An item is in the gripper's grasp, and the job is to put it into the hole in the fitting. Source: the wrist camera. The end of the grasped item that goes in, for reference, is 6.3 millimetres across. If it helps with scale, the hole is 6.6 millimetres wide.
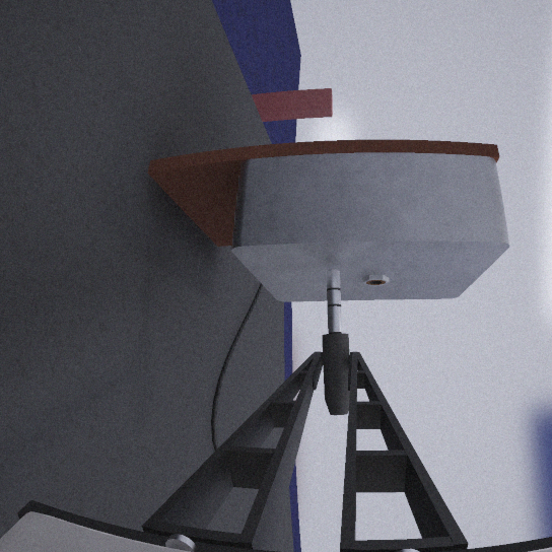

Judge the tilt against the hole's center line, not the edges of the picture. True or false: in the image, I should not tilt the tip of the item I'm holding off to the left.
True

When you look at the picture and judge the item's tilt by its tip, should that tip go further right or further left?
The tip should go further right.

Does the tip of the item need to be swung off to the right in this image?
Yes.

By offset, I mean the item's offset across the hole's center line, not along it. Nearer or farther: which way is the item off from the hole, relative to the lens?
Nearer

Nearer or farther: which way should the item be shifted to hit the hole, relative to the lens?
Farther

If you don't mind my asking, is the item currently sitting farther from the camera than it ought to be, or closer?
closer

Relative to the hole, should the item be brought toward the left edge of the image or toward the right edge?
It should be brought toward the right edge.

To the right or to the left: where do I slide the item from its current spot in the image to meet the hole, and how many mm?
To the right, 20.9 mm
